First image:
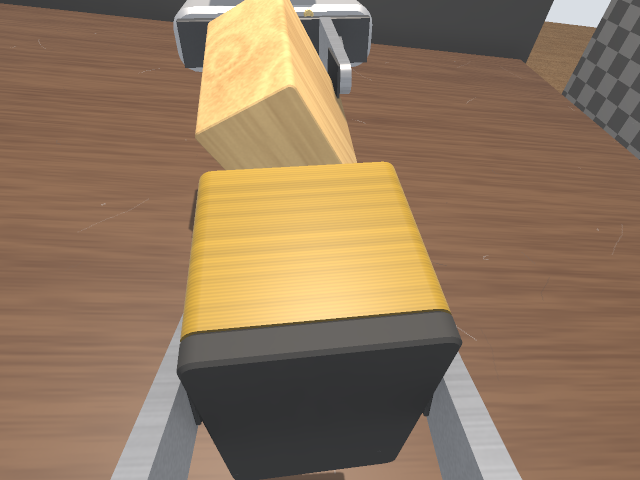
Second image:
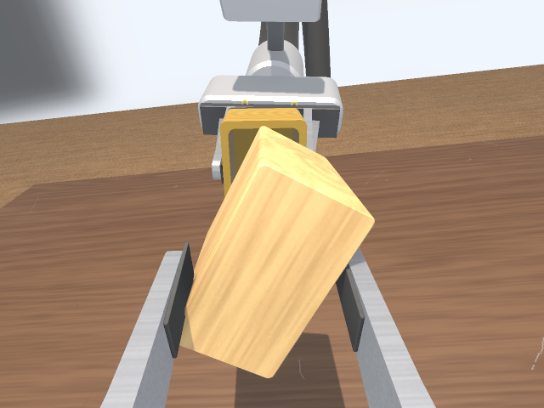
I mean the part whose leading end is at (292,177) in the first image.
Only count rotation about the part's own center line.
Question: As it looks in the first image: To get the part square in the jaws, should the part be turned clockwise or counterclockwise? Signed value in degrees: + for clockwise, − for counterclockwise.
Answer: 28

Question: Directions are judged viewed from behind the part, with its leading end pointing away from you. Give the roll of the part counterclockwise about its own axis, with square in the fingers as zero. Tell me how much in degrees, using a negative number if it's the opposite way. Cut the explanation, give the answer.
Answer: -28

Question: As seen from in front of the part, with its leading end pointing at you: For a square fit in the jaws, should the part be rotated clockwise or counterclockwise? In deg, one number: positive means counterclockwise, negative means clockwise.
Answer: -28
